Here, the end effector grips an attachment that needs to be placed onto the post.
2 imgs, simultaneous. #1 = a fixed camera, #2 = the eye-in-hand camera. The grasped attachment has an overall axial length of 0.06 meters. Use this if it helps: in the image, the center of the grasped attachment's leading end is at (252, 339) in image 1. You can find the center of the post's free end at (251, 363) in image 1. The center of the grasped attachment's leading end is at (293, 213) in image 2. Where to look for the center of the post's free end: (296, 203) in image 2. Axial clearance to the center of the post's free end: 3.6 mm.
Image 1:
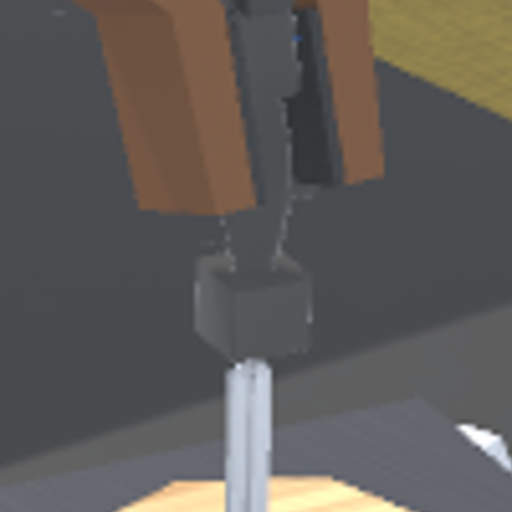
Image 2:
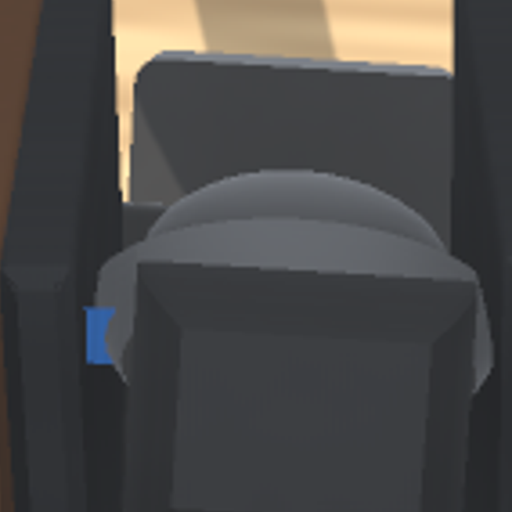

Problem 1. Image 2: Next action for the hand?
It's lined up and straight, so push it straight on.
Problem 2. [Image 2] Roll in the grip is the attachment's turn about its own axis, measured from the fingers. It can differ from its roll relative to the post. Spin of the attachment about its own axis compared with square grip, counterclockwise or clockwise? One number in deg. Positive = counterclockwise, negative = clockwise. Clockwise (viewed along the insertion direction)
-5
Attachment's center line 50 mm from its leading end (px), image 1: (262, 12)
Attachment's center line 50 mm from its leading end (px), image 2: (298, 369)
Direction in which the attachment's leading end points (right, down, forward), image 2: [0.01, -0.16, 0.99]
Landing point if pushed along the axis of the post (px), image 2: (293, 206)
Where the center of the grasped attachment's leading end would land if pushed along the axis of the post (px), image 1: (251, 362)
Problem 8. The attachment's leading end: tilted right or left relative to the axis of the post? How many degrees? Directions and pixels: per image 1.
0°
